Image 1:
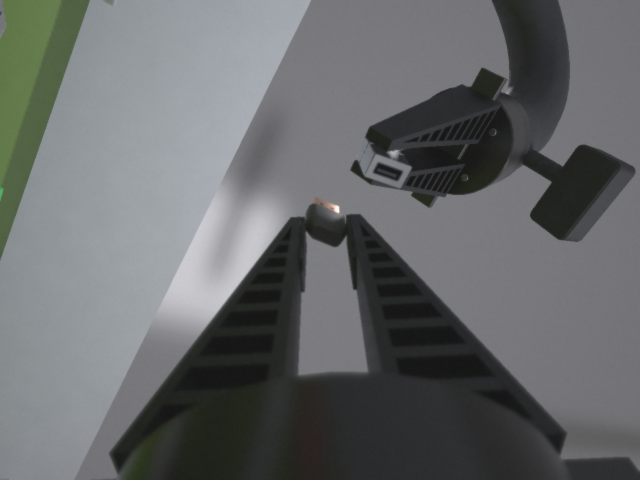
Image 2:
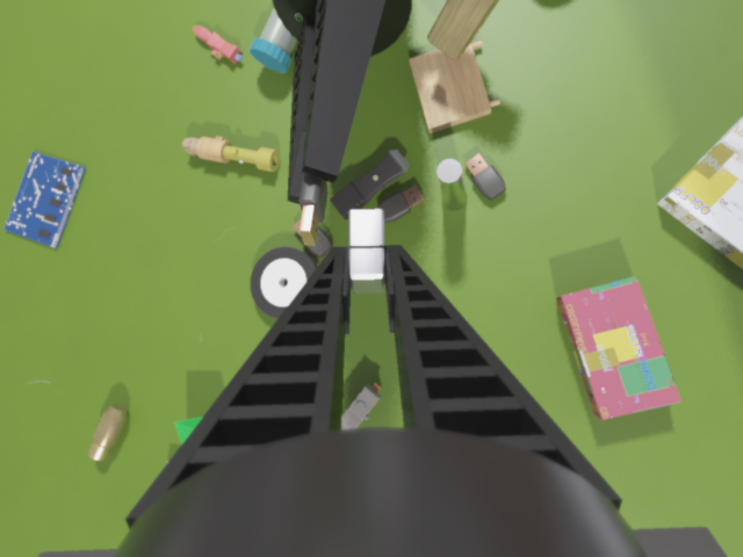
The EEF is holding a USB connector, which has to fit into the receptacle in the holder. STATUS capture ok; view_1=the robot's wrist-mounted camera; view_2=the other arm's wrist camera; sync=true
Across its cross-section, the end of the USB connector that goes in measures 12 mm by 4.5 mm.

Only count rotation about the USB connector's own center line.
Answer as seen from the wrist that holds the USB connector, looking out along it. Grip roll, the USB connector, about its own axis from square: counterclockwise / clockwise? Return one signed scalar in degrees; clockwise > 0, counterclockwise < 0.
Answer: 27
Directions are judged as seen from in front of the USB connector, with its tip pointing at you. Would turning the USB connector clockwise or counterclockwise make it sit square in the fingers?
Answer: Clockwise
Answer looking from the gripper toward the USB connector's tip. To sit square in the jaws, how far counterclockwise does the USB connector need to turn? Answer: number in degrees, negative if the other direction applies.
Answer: 27
